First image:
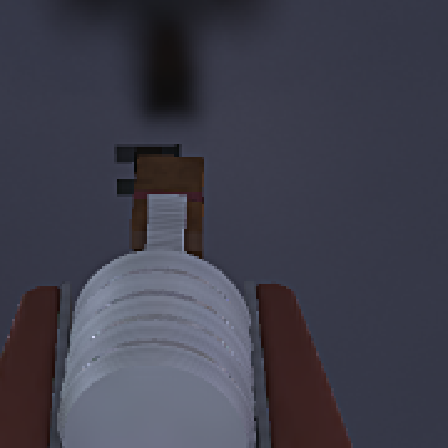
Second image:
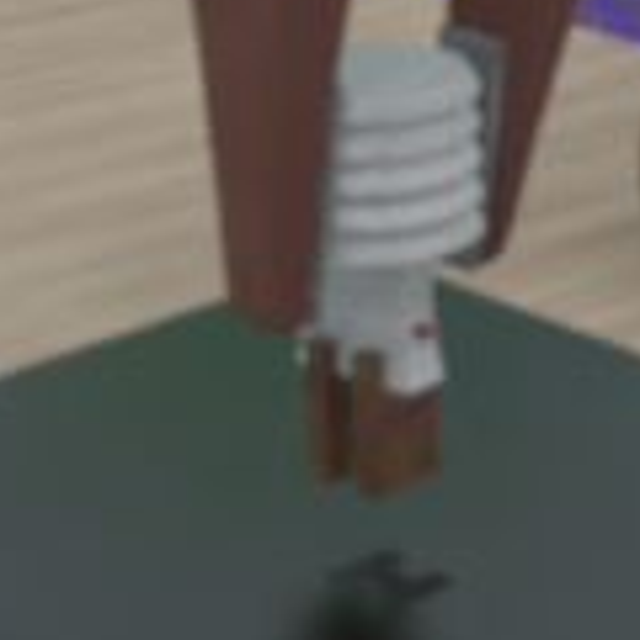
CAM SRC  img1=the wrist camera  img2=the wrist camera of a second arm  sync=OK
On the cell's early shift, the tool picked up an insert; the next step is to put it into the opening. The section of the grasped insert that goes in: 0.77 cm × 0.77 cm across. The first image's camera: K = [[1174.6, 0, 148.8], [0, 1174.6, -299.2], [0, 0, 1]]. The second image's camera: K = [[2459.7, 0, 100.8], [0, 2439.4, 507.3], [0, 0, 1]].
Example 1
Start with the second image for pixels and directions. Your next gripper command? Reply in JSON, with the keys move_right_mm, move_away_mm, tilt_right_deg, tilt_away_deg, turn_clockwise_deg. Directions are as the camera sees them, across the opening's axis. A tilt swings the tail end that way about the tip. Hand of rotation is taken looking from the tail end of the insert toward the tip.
{"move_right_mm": 2.0, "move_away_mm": -5.3, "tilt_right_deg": 6, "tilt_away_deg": -2, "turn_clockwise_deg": 0}
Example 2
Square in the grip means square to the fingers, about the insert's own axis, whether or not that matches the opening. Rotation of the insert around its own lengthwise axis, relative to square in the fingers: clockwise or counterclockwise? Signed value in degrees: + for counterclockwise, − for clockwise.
0
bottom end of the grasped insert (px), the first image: (171, 182)
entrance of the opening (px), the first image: (148, 170)
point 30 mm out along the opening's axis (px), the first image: (146, 388)
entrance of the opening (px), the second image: (390, 579)
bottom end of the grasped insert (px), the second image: (374, 475)
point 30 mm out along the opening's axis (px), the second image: (416, 248)
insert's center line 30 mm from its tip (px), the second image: (359, 136)
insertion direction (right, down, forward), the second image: [-0.02, 0.89, 0.46]
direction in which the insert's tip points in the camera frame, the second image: [0.09, 0.90, 0.42]
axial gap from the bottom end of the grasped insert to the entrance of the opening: 7 mm
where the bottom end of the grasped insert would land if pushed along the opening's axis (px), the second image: (369, 548)
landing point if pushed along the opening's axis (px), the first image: (170, 139)
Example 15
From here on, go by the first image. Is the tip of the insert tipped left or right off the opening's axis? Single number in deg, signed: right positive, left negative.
3
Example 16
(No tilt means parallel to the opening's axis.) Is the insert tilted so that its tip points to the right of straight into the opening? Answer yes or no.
yes
